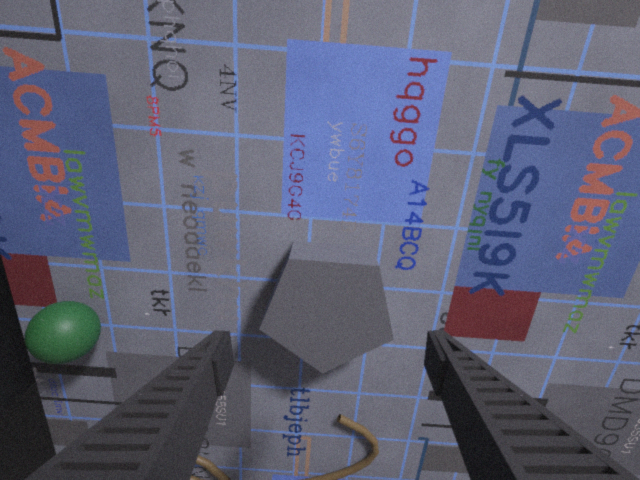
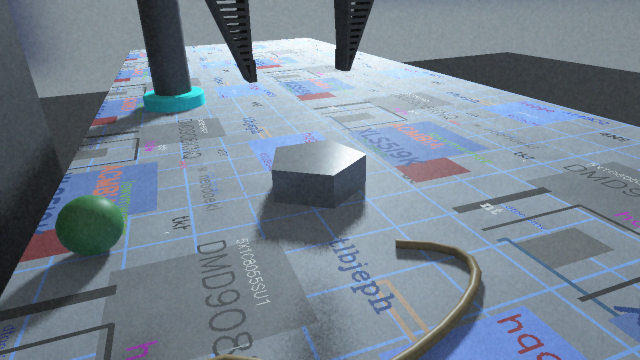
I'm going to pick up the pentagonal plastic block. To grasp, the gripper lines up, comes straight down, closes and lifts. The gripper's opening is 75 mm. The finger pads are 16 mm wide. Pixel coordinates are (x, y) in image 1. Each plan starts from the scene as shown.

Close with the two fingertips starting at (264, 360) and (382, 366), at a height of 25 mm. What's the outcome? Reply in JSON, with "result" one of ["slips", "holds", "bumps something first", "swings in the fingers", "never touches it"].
{"result": "slips"}

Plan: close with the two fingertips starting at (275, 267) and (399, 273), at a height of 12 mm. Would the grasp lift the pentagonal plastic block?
Yes

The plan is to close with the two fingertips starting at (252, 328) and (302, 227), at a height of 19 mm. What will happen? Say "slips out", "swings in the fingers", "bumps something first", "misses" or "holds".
holds

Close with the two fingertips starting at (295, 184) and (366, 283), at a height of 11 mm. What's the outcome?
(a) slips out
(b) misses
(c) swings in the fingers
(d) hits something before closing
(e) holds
d

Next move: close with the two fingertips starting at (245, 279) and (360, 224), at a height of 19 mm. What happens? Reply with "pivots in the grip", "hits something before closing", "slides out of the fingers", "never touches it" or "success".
slides out of the fingers

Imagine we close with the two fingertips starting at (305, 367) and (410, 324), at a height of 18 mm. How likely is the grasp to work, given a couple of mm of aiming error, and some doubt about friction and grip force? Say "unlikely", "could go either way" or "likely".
could go either way

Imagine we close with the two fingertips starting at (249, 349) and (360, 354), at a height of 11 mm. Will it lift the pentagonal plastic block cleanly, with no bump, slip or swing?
No

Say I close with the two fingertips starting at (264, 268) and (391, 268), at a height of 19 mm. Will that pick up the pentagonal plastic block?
Yes.

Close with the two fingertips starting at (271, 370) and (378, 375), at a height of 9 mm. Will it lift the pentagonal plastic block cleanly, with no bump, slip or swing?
No

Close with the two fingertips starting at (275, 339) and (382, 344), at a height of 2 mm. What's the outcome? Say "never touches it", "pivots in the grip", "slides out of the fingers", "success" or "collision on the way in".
slides out of the fingers
